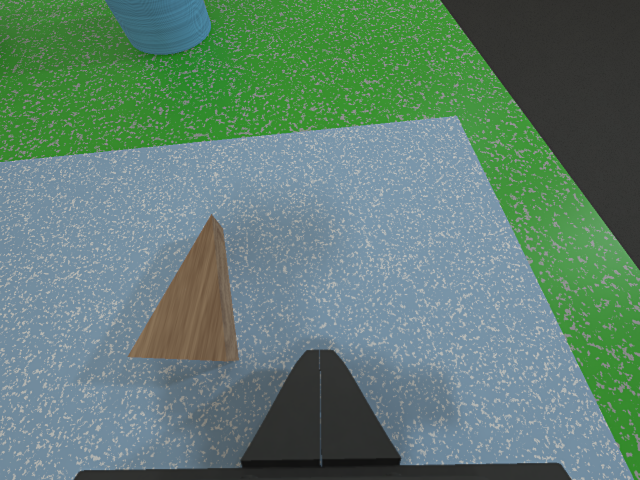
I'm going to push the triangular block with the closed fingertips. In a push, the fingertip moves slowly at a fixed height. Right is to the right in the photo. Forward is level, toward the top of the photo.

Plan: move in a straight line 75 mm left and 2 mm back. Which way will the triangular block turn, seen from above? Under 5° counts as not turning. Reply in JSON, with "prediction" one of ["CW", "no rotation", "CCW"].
{"prediction": "CW"}

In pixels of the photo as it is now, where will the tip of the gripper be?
(144, 357)
